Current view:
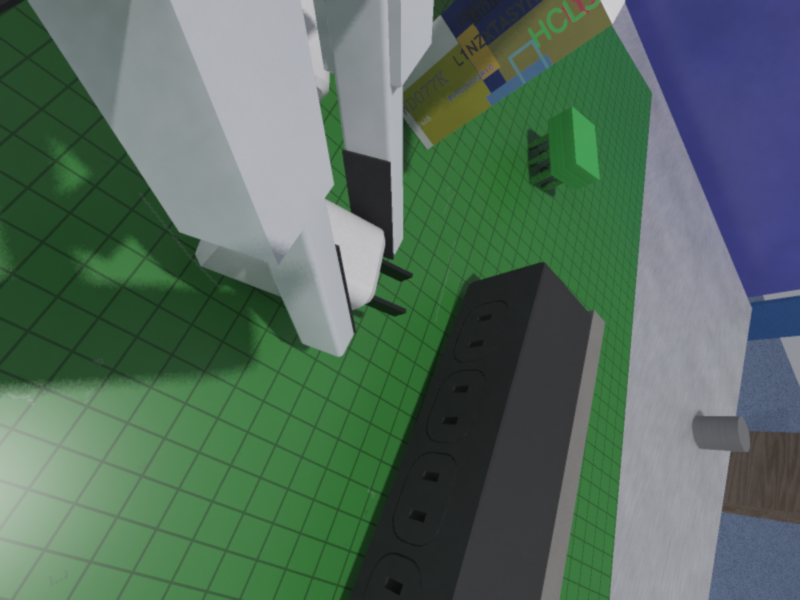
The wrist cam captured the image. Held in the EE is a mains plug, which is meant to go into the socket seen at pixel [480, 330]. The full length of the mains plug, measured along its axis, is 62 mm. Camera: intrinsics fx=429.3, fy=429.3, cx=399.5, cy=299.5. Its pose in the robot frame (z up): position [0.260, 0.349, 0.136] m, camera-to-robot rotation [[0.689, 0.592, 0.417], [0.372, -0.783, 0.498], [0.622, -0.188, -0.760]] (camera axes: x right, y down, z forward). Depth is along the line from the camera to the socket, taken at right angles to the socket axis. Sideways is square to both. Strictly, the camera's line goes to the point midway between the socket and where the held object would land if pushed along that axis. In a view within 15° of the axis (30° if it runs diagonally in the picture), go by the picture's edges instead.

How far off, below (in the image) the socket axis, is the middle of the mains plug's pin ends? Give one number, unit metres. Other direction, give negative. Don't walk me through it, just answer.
0.0088
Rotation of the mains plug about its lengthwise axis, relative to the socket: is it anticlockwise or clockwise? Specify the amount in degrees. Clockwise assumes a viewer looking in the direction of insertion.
0.0°
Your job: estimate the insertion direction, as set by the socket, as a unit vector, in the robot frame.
[1.00, 0.00, 0.00]
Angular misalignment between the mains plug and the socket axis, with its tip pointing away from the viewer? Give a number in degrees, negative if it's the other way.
7.9
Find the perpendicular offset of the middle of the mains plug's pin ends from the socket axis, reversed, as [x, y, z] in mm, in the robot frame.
[0.0, 16.2, -7.2]
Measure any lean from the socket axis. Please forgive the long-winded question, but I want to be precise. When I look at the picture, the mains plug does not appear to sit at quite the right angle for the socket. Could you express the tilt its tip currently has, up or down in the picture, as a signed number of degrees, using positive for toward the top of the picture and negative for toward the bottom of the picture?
+13.9°
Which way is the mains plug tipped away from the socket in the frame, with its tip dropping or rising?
rising
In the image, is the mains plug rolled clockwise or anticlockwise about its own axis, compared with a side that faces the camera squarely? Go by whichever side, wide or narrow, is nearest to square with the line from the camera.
anticlockwise
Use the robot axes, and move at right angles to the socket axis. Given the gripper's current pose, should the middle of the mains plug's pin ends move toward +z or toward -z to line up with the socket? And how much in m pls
0.0072 m -z
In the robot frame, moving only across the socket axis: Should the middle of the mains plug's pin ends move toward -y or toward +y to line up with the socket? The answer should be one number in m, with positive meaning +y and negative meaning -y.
0.0162
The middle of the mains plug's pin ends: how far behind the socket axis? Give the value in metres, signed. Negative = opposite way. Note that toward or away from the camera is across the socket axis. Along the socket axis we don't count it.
-0.0154
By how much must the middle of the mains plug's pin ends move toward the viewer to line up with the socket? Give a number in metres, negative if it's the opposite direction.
-0.0154
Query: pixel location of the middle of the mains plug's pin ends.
(404, 295)
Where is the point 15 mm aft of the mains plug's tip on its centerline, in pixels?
(367, 278)
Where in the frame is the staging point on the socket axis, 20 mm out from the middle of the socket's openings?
(448, 301)
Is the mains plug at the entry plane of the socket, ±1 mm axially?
no
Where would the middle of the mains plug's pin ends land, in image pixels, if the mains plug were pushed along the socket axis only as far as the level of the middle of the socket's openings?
(482, 363)
